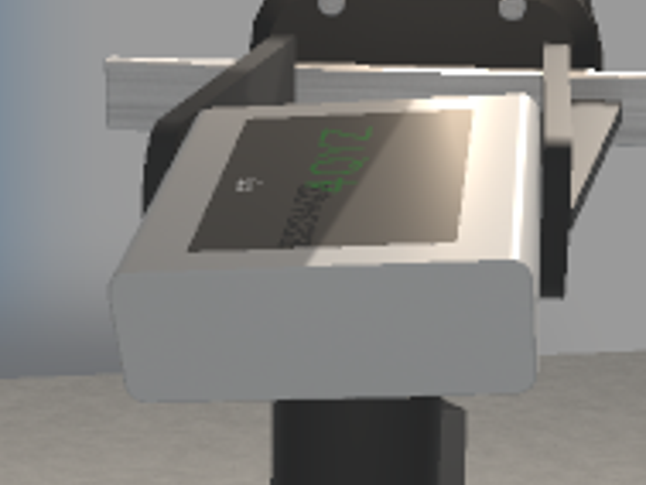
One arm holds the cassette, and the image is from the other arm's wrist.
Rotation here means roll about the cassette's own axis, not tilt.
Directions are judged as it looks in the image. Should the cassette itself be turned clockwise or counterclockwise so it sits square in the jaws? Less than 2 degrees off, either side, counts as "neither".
clockwise

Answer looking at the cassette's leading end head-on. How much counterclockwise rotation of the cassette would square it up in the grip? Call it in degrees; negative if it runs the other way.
-4.6

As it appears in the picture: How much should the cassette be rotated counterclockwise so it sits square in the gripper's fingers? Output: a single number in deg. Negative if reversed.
-4.6

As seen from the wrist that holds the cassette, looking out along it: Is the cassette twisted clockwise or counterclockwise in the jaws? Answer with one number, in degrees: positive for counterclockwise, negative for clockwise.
-4.6
